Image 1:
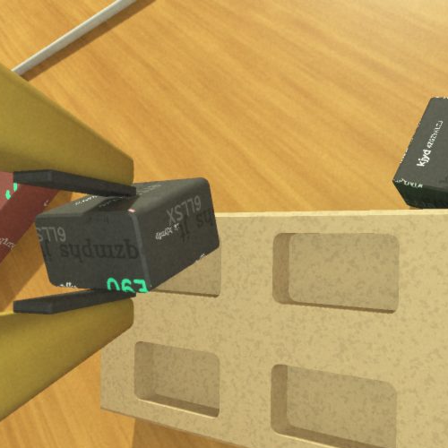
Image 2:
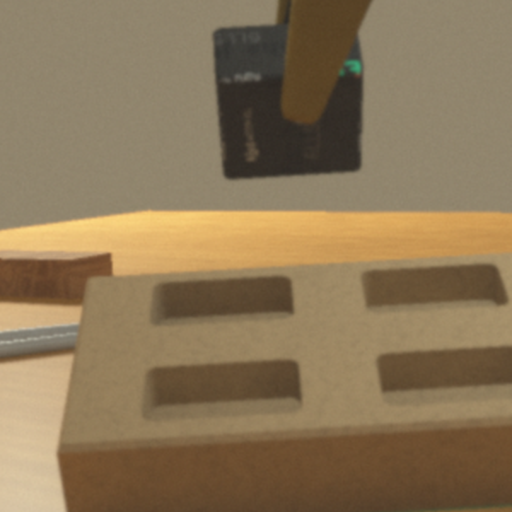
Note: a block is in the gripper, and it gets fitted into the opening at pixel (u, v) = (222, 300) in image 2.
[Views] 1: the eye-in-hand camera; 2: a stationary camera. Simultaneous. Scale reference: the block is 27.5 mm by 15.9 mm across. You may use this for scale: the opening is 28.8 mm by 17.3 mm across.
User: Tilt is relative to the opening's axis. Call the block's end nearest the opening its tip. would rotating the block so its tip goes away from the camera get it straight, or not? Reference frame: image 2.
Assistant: no
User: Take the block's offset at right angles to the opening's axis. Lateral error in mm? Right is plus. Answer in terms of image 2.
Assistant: 15.6 mm
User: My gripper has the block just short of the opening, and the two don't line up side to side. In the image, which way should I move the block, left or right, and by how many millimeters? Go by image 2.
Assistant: Left, 15.6 mm
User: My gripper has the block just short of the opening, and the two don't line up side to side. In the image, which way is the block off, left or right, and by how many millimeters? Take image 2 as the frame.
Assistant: Right, 15.6 mm
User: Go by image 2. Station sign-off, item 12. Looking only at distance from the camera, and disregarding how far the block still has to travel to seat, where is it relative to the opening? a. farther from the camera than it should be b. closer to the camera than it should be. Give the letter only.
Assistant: a
